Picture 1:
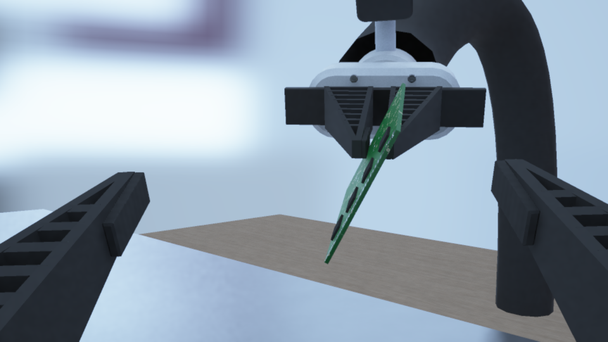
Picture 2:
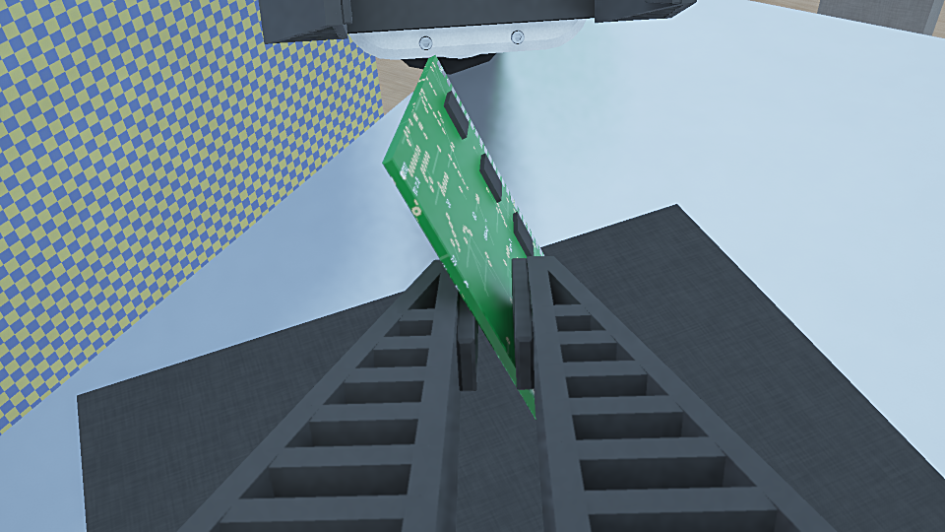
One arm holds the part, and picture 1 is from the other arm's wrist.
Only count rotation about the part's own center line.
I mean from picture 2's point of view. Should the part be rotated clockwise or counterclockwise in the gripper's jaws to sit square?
Clockwise
